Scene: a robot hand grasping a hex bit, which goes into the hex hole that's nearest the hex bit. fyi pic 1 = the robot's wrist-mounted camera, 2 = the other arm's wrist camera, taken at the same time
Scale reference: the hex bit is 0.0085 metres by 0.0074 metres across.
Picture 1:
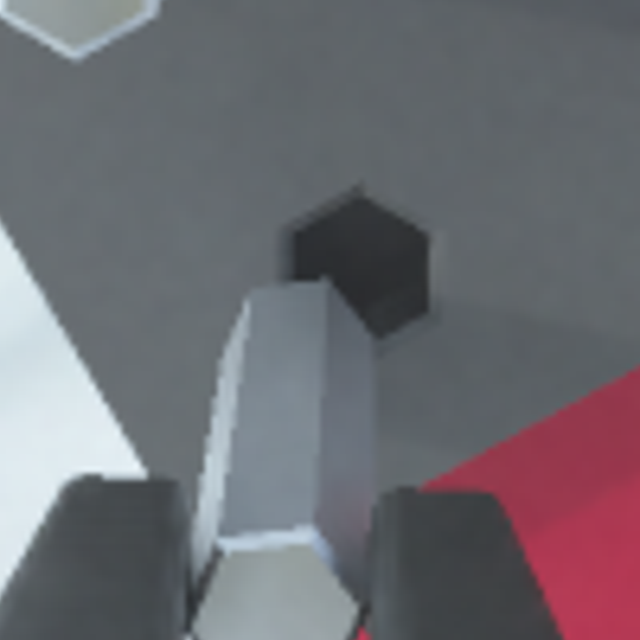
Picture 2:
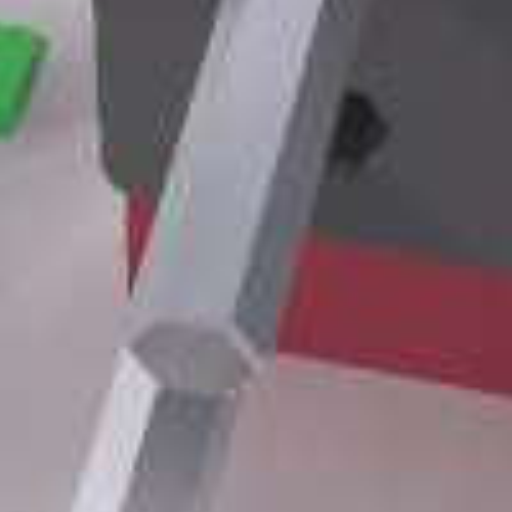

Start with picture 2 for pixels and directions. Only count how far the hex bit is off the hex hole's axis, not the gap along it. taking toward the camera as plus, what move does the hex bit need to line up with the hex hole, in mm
+2.5 mm

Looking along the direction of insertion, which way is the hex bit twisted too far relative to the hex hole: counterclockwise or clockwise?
clockwise

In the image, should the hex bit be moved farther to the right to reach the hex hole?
Yes
